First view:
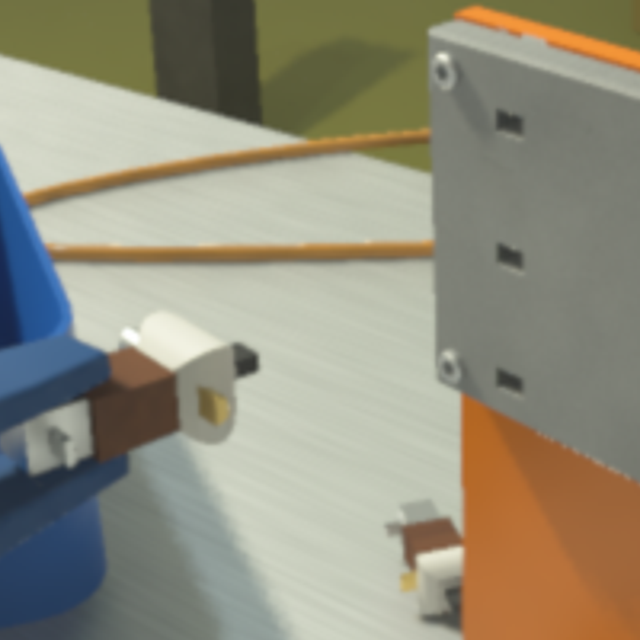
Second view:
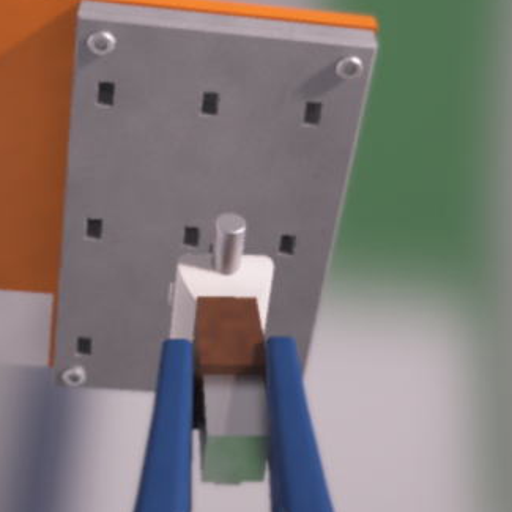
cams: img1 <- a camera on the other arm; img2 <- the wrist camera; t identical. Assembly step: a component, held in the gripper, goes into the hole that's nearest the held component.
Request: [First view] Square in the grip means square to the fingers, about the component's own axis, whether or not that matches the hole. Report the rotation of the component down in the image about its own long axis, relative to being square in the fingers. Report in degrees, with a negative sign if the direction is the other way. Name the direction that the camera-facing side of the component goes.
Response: +6
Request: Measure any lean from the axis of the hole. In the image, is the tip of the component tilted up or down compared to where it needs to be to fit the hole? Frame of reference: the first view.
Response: down
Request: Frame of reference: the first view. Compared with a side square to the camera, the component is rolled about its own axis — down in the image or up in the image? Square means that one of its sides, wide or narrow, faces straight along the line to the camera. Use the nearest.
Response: Down
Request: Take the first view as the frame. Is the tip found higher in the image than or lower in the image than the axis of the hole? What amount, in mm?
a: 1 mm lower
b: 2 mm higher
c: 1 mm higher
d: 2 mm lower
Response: b
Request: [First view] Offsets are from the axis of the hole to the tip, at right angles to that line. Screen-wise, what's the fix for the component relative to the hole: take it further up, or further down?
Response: Take it further down on the screen.
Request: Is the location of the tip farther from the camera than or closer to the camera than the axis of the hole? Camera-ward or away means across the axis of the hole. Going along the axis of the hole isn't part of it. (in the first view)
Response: Farther
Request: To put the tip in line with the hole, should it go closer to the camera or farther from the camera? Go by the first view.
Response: Closer
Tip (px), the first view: (250,356)
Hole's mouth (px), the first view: (509,258)
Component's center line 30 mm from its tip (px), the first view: (67,417)
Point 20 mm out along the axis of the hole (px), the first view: (417,298)
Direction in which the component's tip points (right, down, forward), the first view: [0.77, -0.21, 0.60]
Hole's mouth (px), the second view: (210,104)
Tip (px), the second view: (216,254)
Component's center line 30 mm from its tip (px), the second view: (230,403)
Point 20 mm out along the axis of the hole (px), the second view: (210,158)
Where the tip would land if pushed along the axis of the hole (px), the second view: (214,95)
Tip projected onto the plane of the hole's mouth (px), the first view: (498,249)
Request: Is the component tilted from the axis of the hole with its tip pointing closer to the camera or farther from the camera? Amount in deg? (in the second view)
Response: Farther, 2°
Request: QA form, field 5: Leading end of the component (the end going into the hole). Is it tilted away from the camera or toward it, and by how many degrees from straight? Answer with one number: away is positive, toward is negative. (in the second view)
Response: 2°
